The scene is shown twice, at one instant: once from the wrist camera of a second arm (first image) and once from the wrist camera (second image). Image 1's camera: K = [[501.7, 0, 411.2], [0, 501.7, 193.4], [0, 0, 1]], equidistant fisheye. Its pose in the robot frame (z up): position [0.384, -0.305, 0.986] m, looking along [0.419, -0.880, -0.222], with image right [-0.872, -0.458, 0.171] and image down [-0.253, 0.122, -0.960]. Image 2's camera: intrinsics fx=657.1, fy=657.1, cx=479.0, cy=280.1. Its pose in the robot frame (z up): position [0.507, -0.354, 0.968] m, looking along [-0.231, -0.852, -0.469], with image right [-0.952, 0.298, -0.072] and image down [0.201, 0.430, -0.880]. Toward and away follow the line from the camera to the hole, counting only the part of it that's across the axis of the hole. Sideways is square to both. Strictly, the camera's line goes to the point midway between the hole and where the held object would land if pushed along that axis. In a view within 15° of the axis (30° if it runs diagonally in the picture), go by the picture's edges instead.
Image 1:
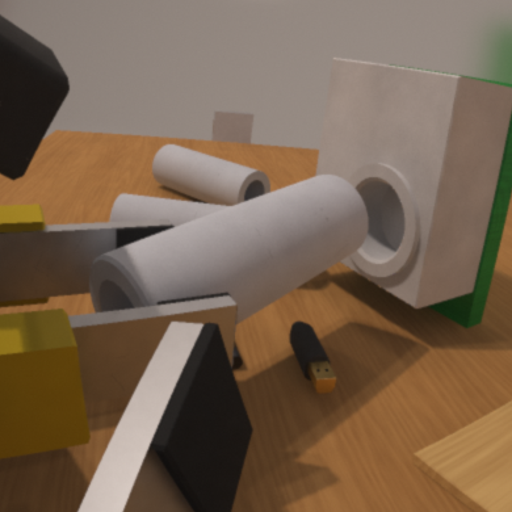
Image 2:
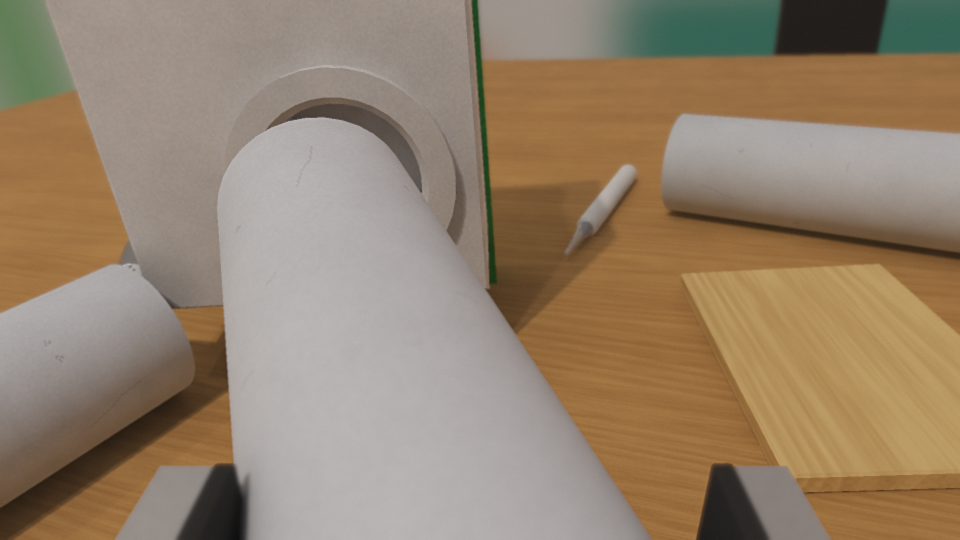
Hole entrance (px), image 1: (374, 220)
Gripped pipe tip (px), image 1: (331, 216)
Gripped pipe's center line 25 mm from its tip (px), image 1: (296, 232)
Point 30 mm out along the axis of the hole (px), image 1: (323, 225)
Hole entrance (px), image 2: (341, 186)
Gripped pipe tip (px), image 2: (318, 210)
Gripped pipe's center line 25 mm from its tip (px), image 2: (340, 272)
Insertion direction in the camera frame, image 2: [0.00, -0.47, 0.88]
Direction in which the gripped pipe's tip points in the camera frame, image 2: [-0.34, -0.51, 0.79]
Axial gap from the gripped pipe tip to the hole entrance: 27.3 mm
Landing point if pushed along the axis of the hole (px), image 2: (343, 166)
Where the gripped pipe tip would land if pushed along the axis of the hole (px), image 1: (377, 212)

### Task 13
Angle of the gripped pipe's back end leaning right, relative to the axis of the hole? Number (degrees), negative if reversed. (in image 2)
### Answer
19

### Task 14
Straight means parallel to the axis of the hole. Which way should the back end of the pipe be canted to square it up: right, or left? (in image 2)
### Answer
It should be canted left.

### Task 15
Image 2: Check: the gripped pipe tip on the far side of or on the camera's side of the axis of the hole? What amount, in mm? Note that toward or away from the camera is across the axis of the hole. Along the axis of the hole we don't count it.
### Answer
4.7 mm to the camera's side

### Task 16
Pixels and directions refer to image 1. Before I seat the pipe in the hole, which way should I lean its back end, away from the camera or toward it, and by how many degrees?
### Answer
Away from the camera, by 16 degrees.

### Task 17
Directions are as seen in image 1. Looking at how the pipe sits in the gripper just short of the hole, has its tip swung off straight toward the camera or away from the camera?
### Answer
Its tip has swung 16° away from the camera.

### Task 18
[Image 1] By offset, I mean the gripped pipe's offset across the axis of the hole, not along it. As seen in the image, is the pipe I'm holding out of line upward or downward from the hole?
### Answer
upward

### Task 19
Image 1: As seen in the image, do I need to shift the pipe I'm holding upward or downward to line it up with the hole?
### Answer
downward
